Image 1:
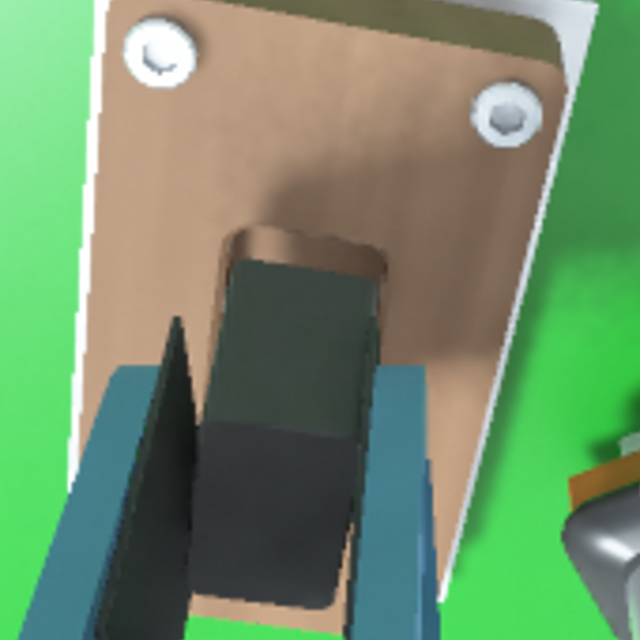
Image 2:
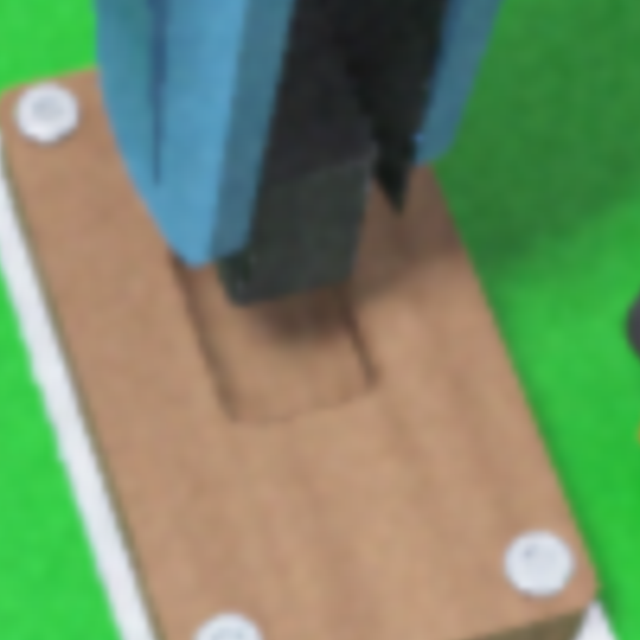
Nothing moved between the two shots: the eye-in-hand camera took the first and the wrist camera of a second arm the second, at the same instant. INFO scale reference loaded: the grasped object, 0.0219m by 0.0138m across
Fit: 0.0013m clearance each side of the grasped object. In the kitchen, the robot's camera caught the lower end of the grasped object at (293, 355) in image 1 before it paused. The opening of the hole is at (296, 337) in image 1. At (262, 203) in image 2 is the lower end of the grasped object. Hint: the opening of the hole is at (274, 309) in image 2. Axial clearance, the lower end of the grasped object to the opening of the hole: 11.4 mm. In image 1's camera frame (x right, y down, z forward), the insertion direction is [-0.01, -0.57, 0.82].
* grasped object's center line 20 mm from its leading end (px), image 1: (273, 497)
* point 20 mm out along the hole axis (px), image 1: (279, 453)
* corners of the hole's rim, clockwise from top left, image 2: (167, 234), (312, 197), (383, 386), (234, 425)
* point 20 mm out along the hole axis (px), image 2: (282, 198)
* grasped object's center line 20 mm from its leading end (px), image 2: (275, 94)
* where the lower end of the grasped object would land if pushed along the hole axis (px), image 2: (258, 266)
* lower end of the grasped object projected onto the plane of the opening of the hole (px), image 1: (302, 293)
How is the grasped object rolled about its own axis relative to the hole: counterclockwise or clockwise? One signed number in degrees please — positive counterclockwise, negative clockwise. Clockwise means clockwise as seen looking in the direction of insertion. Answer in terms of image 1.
0
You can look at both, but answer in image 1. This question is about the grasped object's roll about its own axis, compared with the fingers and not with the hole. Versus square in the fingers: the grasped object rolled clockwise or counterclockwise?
clockwise
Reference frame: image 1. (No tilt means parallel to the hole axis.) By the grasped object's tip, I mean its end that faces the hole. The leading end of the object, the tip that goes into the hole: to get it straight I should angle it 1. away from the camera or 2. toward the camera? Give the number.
1
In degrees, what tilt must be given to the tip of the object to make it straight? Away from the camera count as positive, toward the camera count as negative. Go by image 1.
+5°
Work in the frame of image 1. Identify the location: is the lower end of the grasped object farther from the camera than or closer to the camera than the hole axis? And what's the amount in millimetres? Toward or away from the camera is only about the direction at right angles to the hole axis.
closer, 6 mm
